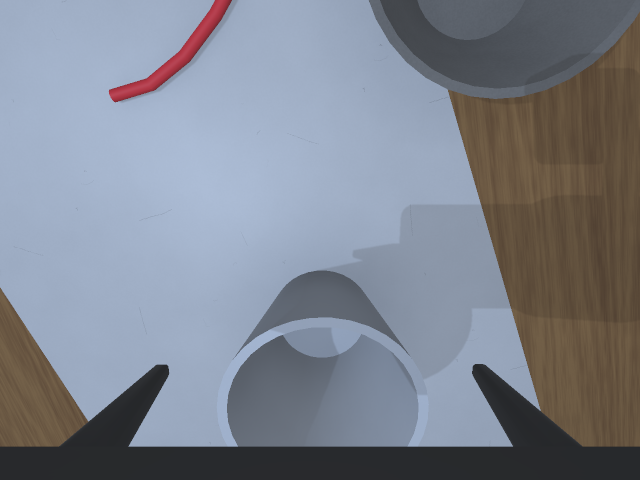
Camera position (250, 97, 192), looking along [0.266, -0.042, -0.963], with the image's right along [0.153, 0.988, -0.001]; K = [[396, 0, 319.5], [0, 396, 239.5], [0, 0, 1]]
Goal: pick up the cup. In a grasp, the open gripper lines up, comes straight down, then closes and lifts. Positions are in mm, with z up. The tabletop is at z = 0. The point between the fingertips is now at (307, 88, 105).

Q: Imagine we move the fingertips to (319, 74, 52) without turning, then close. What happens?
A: A finger hits the cup on the way in.

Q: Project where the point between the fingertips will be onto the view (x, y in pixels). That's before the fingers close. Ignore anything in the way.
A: (289, 320)

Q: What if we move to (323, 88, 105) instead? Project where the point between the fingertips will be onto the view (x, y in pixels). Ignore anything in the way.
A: (329, 420)

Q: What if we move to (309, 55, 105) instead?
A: (192, 392)

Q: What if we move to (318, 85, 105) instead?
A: (316, 407)

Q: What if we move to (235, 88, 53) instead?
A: (286, 85)
